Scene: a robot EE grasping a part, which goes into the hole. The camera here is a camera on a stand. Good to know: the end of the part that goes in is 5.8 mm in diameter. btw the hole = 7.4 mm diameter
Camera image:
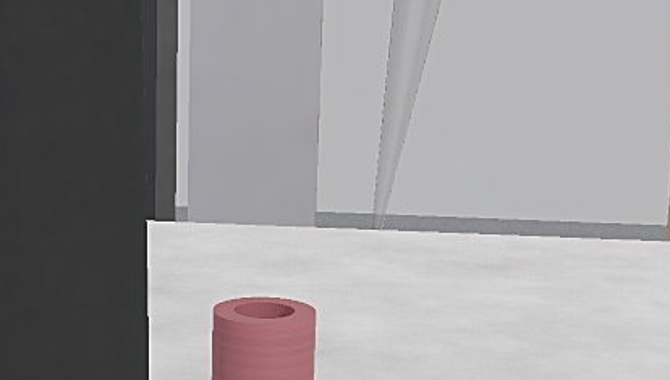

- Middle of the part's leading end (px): (376, 228)
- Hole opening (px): (264, 310)
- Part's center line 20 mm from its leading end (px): (407, 54)
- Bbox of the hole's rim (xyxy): [234, 302, 295, 318]
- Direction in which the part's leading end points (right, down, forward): [-0.17, 0.98, 0.14]
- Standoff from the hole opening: 11.9 mm
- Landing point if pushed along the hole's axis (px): (372, 328)

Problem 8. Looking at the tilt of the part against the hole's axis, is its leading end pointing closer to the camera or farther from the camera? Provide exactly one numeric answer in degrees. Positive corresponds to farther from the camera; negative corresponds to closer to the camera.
-8

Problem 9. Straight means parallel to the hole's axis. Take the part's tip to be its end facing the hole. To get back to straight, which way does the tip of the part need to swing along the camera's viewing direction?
Away from the camera

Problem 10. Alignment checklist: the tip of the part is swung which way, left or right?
left

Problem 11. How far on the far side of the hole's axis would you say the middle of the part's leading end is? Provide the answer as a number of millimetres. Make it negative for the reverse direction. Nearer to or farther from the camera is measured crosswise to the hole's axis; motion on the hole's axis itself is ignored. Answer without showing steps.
-6.5

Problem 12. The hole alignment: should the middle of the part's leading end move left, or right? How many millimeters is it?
Left, 12.7 mm

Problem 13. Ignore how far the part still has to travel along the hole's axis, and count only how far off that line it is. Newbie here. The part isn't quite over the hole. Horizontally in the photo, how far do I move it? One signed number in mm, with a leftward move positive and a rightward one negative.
+12.7 mm
